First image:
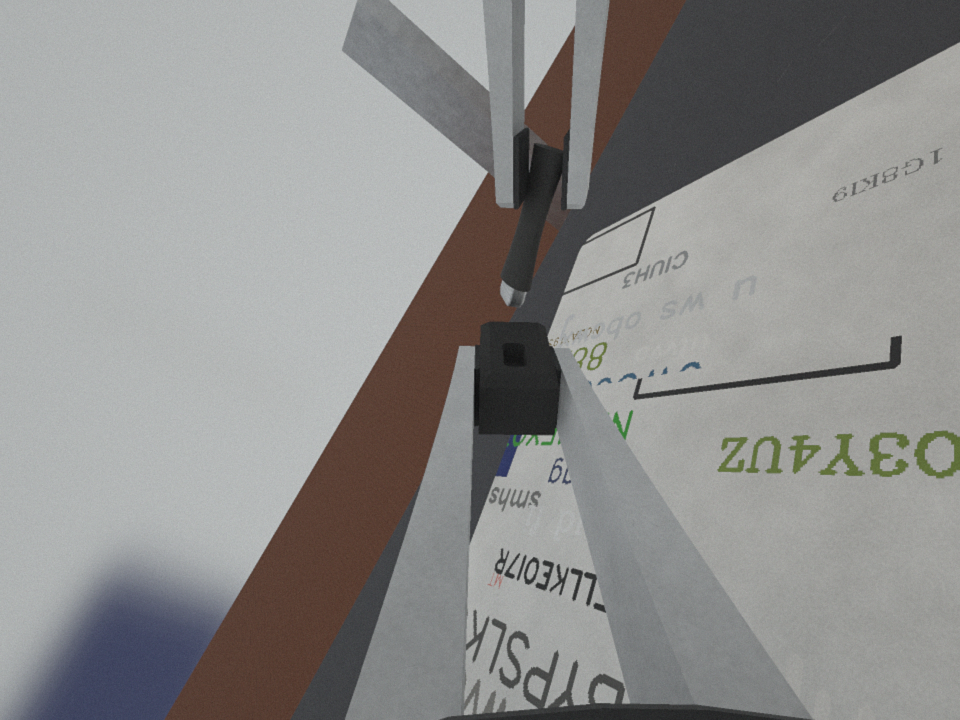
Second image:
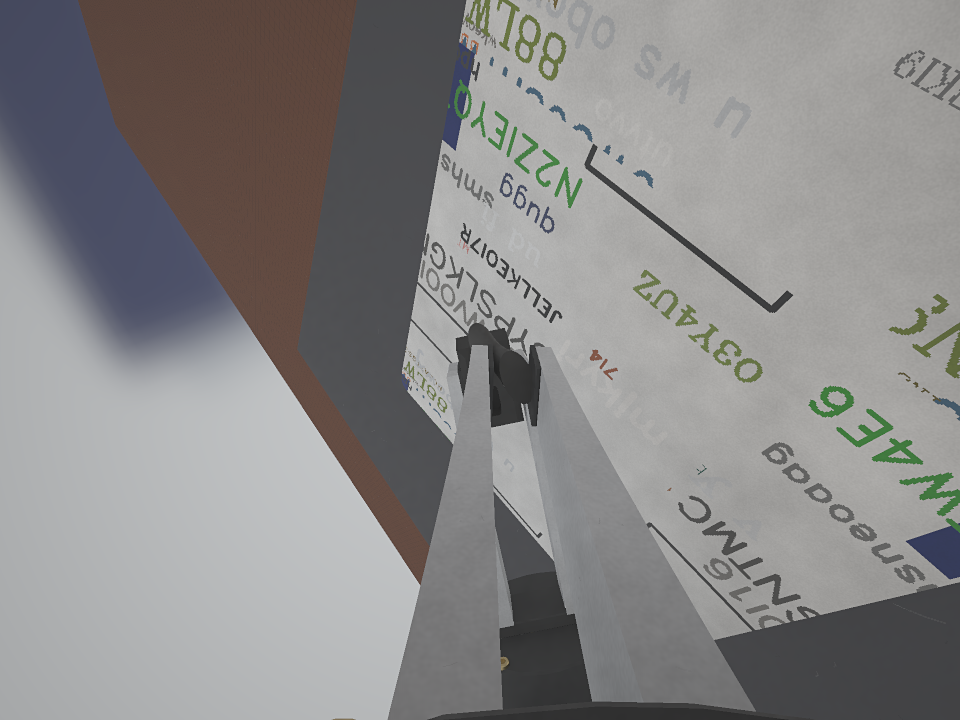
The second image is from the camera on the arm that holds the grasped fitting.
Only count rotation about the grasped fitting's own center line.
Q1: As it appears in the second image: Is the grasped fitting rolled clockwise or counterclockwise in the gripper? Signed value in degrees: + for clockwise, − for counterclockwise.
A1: -25

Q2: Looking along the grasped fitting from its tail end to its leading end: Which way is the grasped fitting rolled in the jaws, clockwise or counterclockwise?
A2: Counterclockwise
